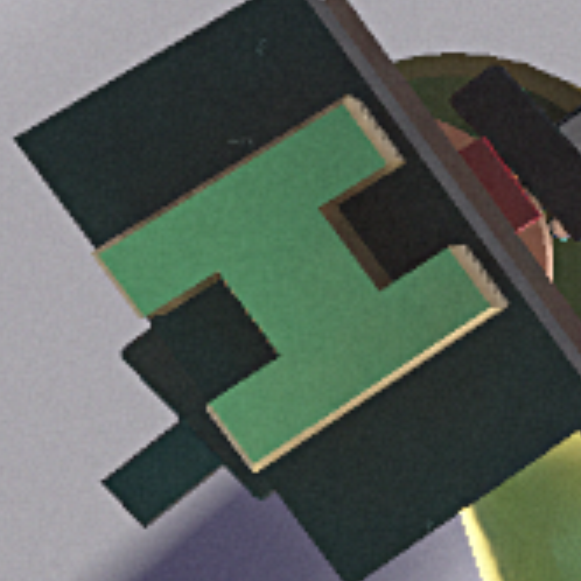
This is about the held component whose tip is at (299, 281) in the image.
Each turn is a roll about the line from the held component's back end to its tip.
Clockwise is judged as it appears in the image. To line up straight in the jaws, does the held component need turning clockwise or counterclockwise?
Counterclockwise
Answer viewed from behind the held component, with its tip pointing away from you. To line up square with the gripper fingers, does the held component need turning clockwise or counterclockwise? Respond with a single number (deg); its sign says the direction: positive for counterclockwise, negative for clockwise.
-6
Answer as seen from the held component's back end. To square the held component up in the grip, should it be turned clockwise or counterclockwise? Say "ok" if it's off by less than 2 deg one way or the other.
Clockwise
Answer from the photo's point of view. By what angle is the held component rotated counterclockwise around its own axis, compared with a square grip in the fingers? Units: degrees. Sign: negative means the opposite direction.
-6
